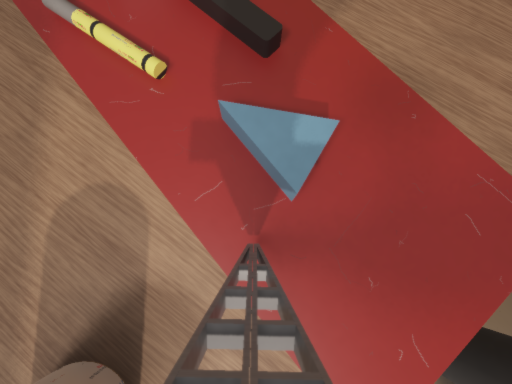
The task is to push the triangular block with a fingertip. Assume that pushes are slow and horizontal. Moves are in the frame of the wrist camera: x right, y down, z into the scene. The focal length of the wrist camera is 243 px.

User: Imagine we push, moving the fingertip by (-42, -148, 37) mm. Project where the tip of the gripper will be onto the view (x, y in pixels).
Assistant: (205, 69)

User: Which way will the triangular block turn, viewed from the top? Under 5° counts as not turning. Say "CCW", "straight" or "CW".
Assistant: straight
